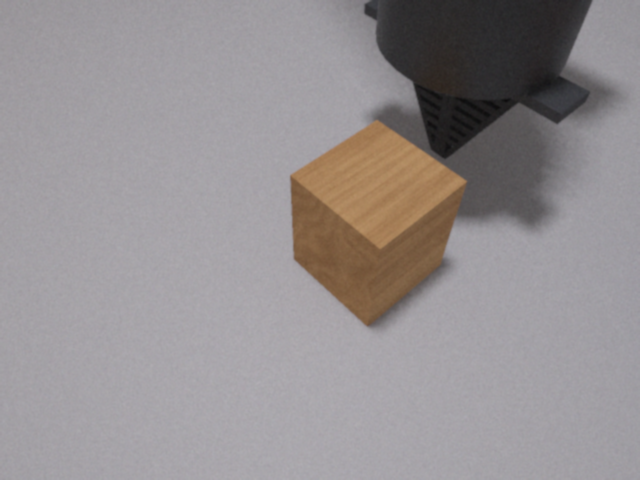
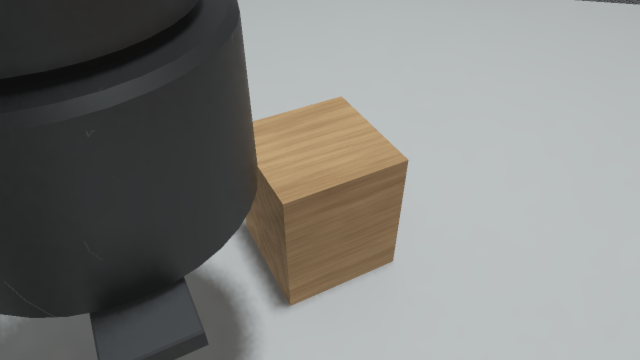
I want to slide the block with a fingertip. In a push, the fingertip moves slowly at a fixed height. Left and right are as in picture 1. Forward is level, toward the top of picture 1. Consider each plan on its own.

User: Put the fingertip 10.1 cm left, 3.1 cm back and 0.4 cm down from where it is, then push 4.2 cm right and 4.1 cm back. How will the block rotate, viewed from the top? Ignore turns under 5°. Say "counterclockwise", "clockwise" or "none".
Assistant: counterclockwise

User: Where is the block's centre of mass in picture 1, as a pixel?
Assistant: (372, 224)

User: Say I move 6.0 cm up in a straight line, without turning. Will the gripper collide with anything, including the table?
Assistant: No.
